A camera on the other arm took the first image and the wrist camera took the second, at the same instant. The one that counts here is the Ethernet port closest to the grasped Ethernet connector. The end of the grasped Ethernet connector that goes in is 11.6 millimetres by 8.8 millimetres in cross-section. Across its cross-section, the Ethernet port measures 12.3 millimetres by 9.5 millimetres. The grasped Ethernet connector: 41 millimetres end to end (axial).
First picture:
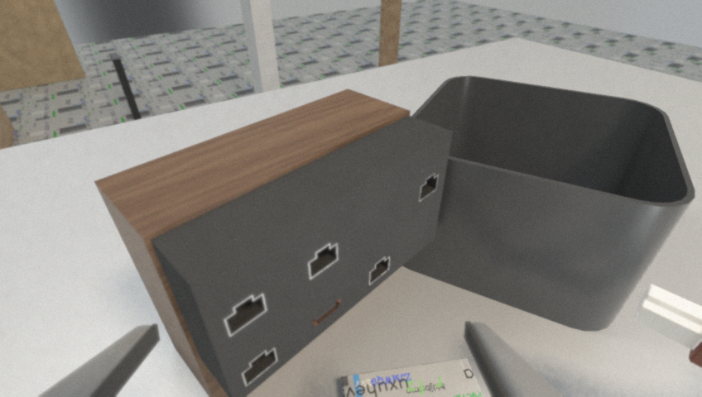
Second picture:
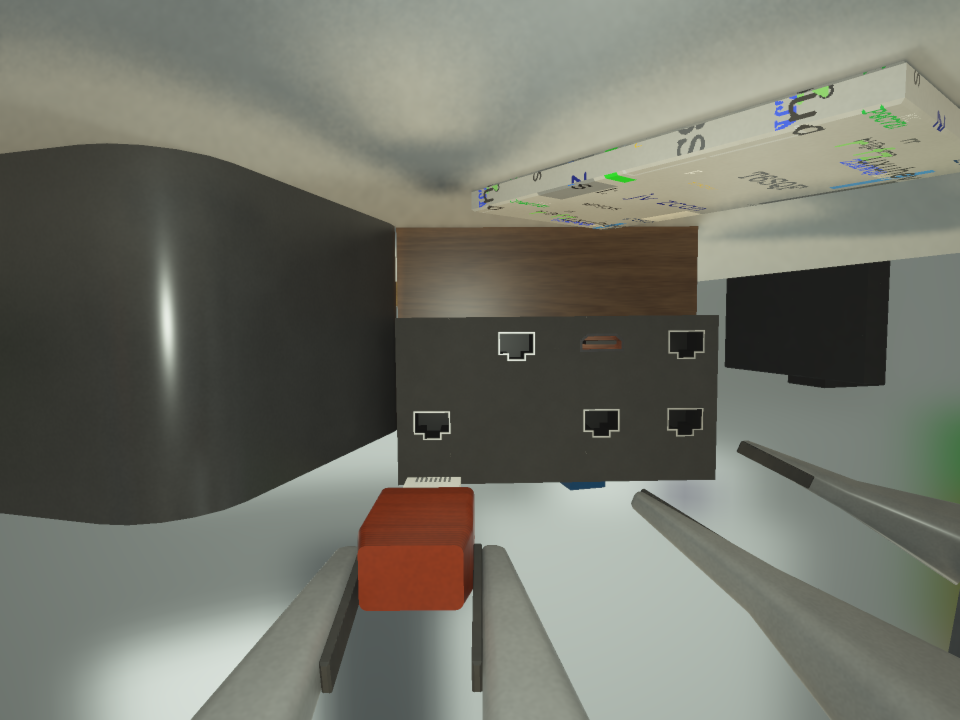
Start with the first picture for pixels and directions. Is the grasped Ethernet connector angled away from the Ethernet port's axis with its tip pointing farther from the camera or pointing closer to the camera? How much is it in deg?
closer, 1.4 degrees

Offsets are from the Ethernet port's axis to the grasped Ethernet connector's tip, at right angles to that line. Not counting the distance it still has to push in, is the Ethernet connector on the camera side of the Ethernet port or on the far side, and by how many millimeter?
On the camera side, 4.1 mm.

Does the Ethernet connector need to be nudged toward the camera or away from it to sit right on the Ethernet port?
Away from it

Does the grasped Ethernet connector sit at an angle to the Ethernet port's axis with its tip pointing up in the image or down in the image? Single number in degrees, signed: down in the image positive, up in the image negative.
+1.1

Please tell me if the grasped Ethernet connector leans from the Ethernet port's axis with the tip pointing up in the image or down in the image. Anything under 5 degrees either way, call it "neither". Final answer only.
neither
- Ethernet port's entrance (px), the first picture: (428, 188)
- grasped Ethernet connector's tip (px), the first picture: (641, 301)
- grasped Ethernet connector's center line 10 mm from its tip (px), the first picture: (680, 320)
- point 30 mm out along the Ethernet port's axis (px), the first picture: (491, 218)
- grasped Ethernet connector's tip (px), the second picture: (434, 491)
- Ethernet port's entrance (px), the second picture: (431, 422)
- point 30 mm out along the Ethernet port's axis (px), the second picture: (426, 440)
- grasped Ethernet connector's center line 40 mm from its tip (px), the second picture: (412, 574)
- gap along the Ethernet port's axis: 83.1 mm
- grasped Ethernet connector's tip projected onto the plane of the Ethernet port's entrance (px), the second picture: (446, 422)
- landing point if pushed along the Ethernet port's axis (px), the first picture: (421, 193)
